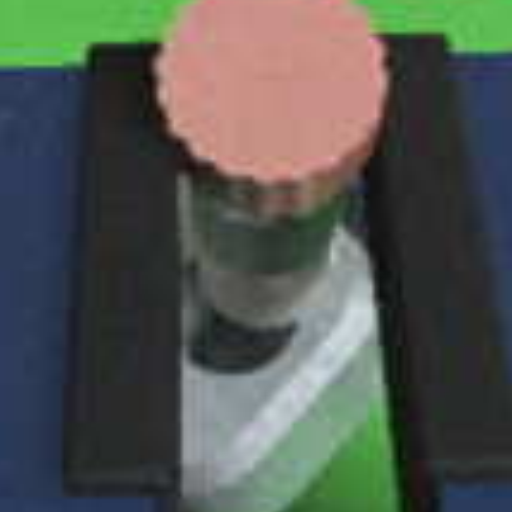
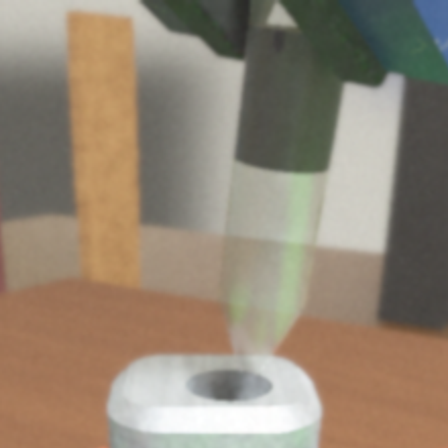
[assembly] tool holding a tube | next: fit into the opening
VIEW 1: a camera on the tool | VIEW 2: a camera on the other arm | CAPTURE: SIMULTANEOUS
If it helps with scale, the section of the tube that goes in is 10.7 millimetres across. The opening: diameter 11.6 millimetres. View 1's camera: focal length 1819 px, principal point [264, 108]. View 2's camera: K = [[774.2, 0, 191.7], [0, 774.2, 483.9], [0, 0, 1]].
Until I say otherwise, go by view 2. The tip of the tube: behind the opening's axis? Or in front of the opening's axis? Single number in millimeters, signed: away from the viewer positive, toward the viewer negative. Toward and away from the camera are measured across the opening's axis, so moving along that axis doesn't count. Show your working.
View 2: leading end at [250, 370], opening at [229, 384]
View 1: leading end at [263, 291], opening at [232, 309]
Let g be the gap along the axis, d the offset away from view 2's camera, and s the offset to the right in view 2
s ≈ 2.7 mm
In view 2 it looks 1.8 mm out along the axis: 0.93 g + 0.36 d - 0.01 s = 1.8
In view 1 it looks -0.1 mm out along the axis: 0.26 g + 0.94 d + 0.22 s = -0.1
Solving: g = 2.5 mm, d = -1.4 mm
Answer: -1.4
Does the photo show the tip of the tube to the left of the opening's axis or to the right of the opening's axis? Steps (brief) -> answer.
Leading end at [250, 370], opening at [229, 384]
Gap along the axis ≈ 2.5 mm
Pushed straight in, it lands at [249, 389]
Its miss has a component of 20.8 px to the right
Scale that way ≈ 7.63 px/mm
Offset = 20.8 / 7.63 = 2.7 mm
Answer: right
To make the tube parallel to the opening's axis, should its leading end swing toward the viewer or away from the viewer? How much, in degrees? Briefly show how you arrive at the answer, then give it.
If it were straight, the tube would be seen about 70° from end-on
It's seen about 65° from end-on
Its tail end leans 70 - 65 = 5° toward the viewer, so its leading end points away from the viewer
Answer: toward, 5°
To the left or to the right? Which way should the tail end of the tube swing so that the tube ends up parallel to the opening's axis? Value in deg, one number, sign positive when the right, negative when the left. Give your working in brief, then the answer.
Leading end at [250, 370]
30 mm back along its center line: [288, 117]
If it were straight, that would be at [260, 113]
The difference has a component of 27.5 px to the right
At about 9.23 px/mm, that's 27.5 / 9.23 = 3.0 mm
Its tail end leans asin(3.0 / 30) = 6° that way, so its leading end points to the left
Answer: -6
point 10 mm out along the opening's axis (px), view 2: [230, 310]
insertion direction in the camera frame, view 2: [0.00, 0.88, 0.48]
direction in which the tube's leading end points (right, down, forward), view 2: [-0.09, 0.83, 0.55]
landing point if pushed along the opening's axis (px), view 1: [266, 298]
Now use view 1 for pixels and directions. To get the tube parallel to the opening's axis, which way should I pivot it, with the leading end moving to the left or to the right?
right
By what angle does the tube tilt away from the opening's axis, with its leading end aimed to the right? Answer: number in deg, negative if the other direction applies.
-7
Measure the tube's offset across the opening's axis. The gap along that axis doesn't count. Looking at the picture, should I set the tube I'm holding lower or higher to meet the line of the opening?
lower
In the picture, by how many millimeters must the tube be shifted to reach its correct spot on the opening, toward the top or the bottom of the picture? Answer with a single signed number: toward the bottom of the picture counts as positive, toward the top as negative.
+0.9 mm
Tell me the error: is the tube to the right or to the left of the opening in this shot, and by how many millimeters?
To the right, 3.0 millimeters
